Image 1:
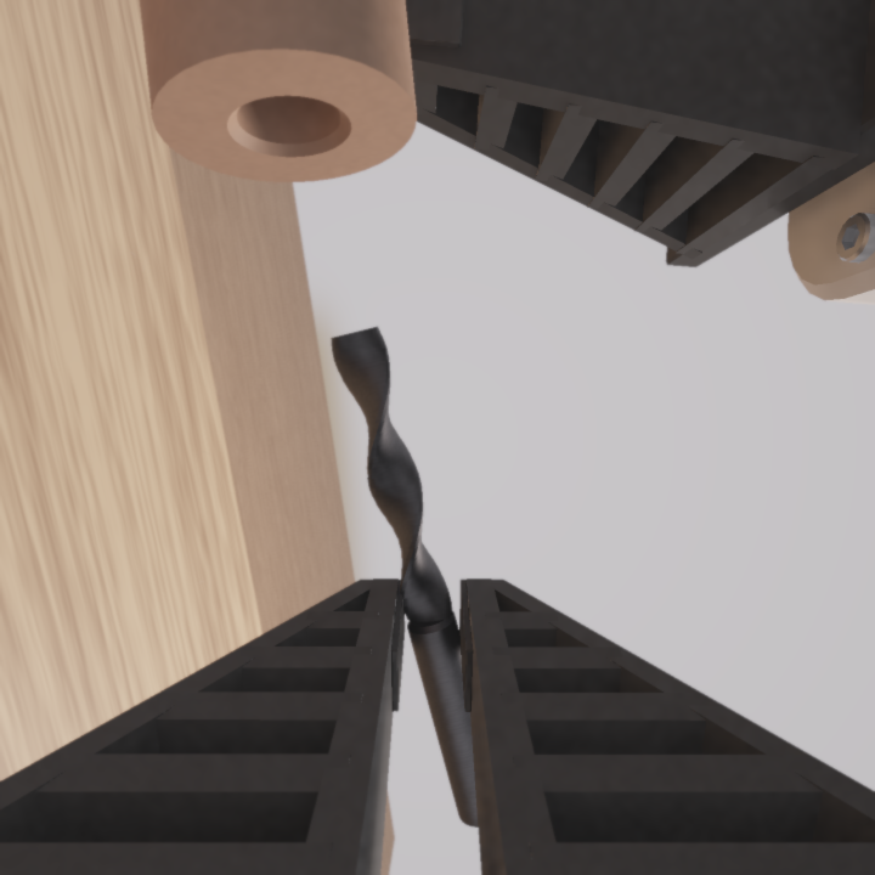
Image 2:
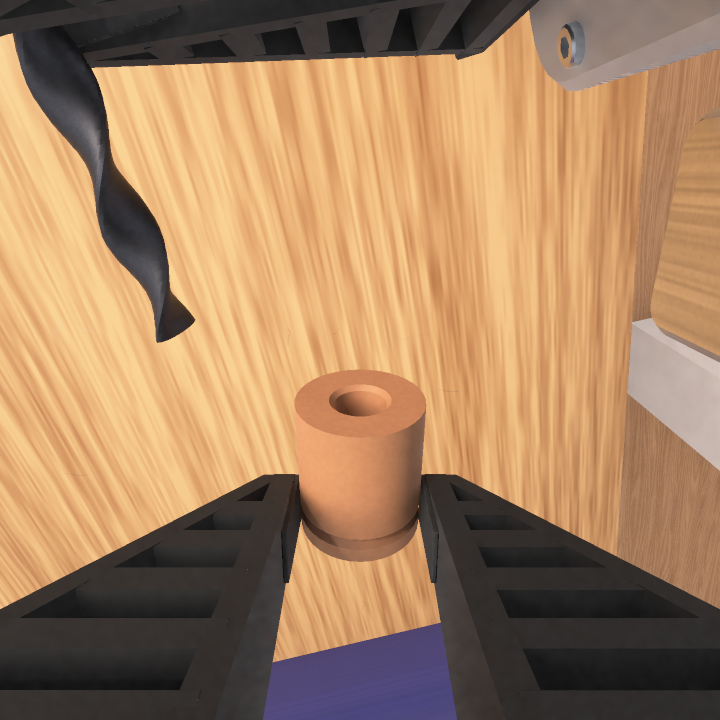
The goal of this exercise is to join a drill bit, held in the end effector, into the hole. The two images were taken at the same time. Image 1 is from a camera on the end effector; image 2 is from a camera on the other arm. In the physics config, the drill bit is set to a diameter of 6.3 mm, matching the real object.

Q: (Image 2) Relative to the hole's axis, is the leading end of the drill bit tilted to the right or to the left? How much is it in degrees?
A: right, 12°
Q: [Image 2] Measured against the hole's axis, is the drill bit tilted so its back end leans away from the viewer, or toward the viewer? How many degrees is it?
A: toward, 6°
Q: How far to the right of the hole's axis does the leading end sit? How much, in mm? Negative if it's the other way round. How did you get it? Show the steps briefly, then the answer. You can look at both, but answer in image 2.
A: Leading end at (176, 330), hole at (360, 399)
Gap along the axis ≈ 11.2 mm
Pushed straight in, it lands at (188, 402)
Its miss has a component of 171.2 px to the left
Scale that way ≈ 7.06 px/mm
Offset = 171.2 / 7.06 = 24.2 mm
Answer: -24.2
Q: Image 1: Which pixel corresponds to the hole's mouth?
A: (290, 129)
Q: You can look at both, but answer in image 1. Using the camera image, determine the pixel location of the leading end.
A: (354, 331)
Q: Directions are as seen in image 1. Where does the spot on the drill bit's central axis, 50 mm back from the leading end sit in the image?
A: (453, 706)
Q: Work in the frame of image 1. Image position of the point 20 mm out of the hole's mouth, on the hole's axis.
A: (318, 395)
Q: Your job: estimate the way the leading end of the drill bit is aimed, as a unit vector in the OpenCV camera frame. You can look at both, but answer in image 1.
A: [-0.23, -0.95, -0.20]
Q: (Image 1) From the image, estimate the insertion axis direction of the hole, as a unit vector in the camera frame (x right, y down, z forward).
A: [-0.10, -0.99, -0.01]
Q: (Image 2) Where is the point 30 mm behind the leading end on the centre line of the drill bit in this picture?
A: (60, 76)
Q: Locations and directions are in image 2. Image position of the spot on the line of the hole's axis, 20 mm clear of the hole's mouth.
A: (360, 263)
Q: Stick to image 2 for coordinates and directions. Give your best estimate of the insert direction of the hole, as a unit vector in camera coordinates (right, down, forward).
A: [0.00, 0.90, 0.44]
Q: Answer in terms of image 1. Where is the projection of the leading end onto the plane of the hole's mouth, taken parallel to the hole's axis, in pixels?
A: (344, 234)
